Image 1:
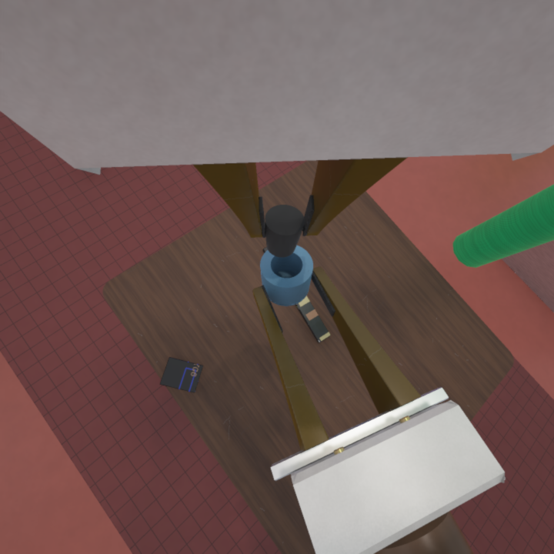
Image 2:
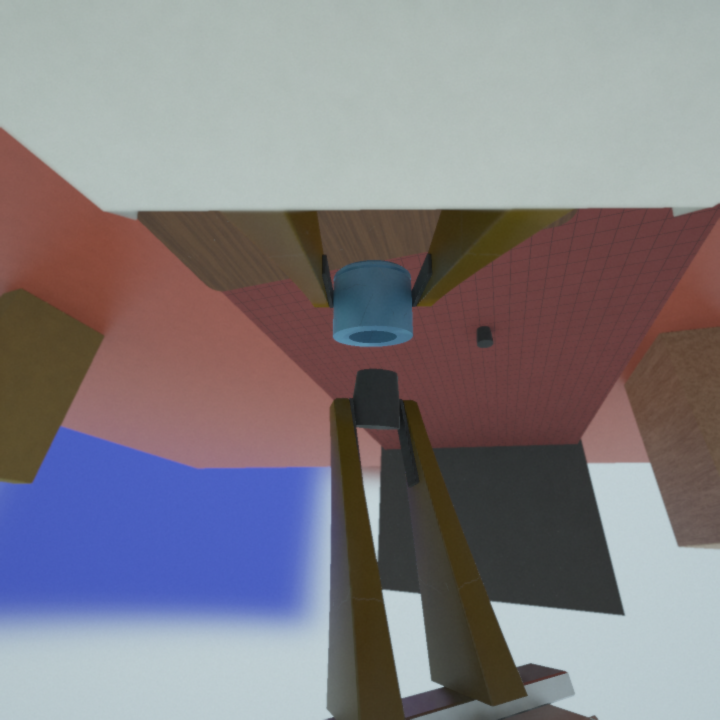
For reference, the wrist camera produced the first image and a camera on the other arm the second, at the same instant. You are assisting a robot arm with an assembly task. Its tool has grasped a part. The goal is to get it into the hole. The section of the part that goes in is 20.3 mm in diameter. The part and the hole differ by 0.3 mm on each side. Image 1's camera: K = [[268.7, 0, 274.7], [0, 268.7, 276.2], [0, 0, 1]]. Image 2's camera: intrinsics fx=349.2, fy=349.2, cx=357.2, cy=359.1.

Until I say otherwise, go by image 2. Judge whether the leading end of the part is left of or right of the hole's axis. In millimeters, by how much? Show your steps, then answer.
Leading end at [377, 373], hole at [372, 337]
Gap along the axis ≈ 15.1 mm
Pushed straight in, it lands at [376, 340]
Its miss has a component of 3.9 px right
Scale that way ≈ 2.26 px/mm
Offset = 3.9 / 2.26 = 1.7 mm
=> right, 1.7 mm
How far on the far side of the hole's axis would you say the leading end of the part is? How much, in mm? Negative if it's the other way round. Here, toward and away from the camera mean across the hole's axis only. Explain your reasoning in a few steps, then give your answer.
Image 2: leading end at [377, 373], hole at [372, 337]
Image 1: leading end at [281, 245], hole at [286, 264]
Let g be the gap along the axis, d the offset away from image 2's camera, and s the offset to the right in image 2
s ≈ 1.7 mm
In image 2 it looks 16.0 mm out along the axis: 0.97 g + 0.26 d = 16.0
In image 1 it looks 11.6 mm out along the axis: 0.56 g + 0.74 d - 0.38 s = 11.6
Solving: g = 15.1 mm, d = 5.1 mm
=> 5.1
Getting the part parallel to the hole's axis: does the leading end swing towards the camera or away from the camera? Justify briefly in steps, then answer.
If it were straight, the part would be seen about 81° from end-on
It's seen about 77° from end-on
Its back end leans 81 - 77 = 4° towards the camera, so its leading end points away from the camera
=> towards
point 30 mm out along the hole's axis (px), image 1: [287, 234]
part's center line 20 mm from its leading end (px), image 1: [284, 223]
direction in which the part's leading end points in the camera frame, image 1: [-0.07, 0.49, 0.87]
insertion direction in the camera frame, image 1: [0.01, 0.52, 0.86]
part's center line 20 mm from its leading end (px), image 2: [374, 419]
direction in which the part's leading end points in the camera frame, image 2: [0.06, -0.96, 0.26]
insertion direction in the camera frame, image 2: [0.00, -0.98, 0.20]
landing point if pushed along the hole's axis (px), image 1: [280, 259]
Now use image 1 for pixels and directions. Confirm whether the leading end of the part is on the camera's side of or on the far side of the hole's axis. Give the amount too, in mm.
far side, 3.9 mm
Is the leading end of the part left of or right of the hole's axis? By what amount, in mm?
left, 3.8 mm
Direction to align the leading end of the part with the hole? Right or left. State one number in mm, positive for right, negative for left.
3.8
